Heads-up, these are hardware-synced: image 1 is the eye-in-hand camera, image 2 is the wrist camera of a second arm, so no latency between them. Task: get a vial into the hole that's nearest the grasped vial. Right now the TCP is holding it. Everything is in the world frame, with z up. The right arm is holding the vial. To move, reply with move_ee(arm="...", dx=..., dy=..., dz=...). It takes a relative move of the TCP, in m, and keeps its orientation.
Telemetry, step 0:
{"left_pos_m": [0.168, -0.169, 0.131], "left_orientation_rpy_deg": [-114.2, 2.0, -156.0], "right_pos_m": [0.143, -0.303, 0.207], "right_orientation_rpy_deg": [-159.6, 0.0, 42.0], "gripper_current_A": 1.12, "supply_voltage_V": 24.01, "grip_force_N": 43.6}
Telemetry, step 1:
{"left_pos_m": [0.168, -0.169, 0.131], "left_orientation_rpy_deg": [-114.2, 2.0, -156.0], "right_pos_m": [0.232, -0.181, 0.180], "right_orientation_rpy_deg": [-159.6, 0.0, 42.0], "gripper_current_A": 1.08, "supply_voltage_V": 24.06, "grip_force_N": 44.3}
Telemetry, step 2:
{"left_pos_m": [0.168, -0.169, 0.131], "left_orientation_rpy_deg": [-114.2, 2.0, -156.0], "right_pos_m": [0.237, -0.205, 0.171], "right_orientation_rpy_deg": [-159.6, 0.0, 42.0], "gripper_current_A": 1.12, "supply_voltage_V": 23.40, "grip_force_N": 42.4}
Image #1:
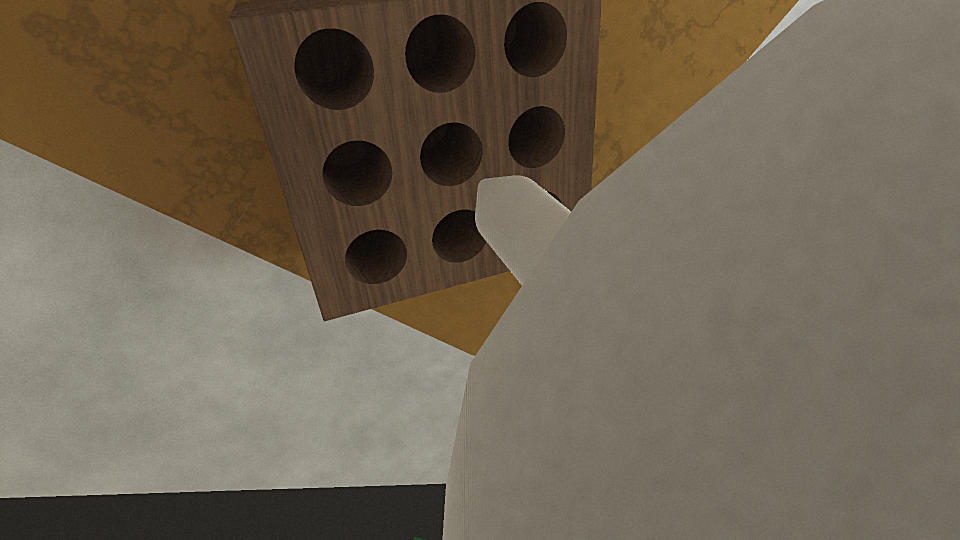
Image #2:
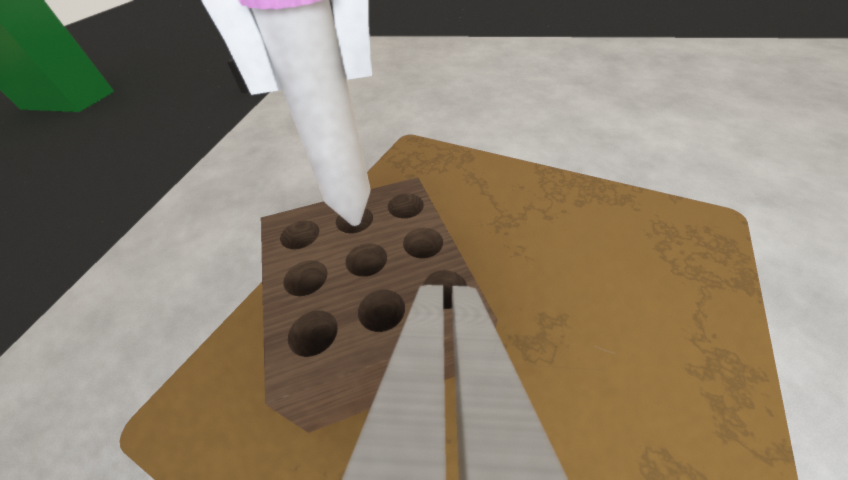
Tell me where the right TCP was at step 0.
[0.143, -0.303, 0.207]

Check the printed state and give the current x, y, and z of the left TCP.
[0.168, -0.169, 0.131]

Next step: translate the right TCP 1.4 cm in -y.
move_ee(arm="right", dx=0.000, dy=-0.014, dz=0.000)

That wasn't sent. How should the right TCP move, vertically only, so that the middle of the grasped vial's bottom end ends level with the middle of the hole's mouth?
move_ee(arm="right", dx=0.000, dy=0.000, dz=-0.034)

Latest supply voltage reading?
23.40 V
